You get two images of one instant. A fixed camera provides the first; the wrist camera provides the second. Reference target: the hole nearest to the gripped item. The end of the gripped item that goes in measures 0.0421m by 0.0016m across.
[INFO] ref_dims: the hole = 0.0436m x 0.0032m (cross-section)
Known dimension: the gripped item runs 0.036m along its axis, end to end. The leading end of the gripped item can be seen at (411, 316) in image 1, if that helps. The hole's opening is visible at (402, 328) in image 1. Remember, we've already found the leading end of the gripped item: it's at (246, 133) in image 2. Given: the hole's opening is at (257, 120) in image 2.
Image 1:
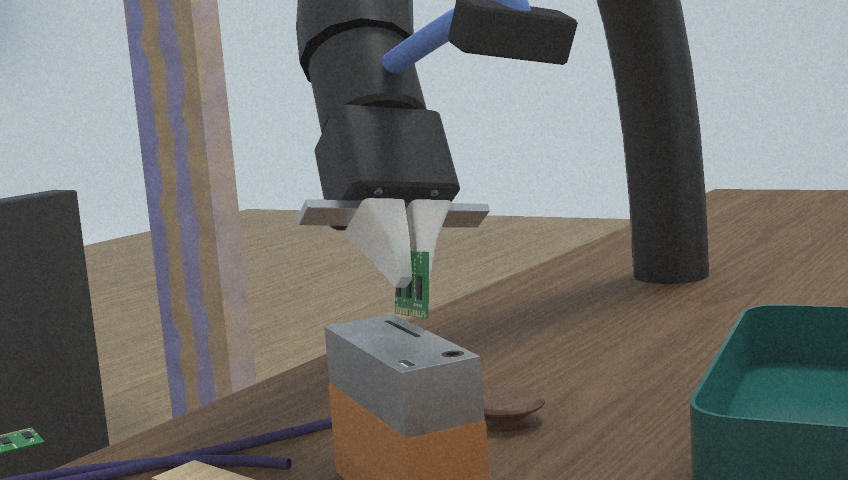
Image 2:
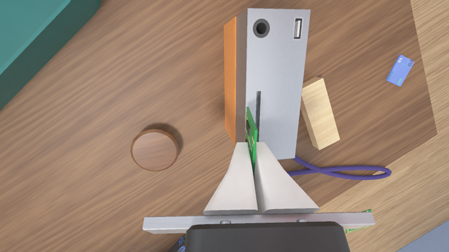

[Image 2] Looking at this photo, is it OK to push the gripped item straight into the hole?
No. Tilt the gripped item's back end 8.1 deg to the right and 6.9 deg toward the top of the picture, pivoting on its leading end. Move the gripped item 9 mm to the right and 8 mm toward the top of the picture. Then slide it straight in.
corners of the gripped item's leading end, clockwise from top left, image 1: (395, 313), (397, 313), (428, 319), (425, 319)
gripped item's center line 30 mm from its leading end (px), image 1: (411, 262)
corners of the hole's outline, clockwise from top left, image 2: (256, 91), (261, 90), (258, 147), (254, 148)
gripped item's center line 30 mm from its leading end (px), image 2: (252, 157)
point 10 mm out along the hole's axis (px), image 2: (262, 125)
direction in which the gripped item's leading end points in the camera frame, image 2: [-0.03, -0.43, 0.90]
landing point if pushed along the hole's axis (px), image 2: (244, 132)
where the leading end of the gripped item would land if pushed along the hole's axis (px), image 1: (411, 322)

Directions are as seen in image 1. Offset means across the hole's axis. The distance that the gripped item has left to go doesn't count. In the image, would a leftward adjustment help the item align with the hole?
Yes

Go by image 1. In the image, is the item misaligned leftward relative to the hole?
No

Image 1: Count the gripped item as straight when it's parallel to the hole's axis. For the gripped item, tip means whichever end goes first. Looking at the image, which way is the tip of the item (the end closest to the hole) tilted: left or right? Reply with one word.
left

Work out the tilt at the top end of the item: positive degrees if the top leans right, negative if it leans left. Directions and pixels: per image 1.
+4.9°
